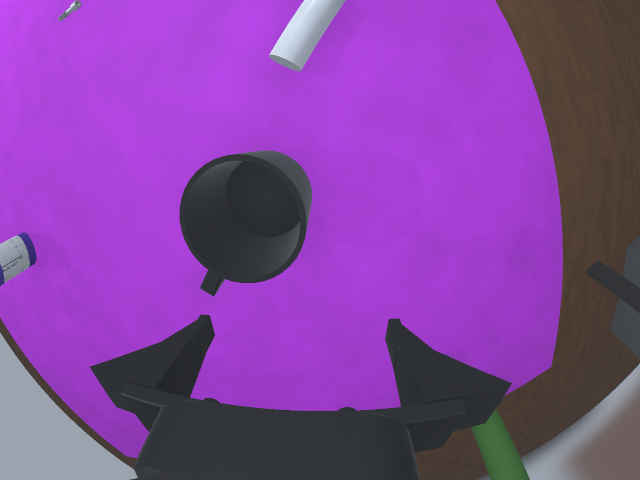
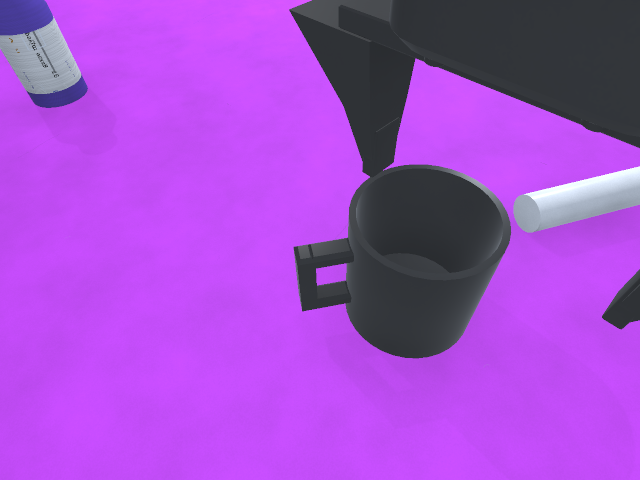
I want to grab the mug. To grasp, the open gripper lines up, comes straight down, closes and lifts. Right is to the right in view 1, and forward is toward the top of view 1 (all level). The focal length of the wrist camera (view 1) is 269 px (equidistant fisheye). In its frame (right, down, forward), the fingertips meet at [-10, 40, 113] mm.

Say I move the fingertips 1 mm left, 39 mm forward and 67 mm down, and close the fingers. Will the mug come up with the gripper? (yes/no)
yes

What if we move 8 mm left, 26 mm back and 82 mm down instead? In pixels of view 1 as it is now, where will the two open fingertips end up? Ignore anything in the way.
[246, 286] and [350, 287]

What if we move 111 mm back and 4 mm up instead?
[250, 444] and [362, 448]
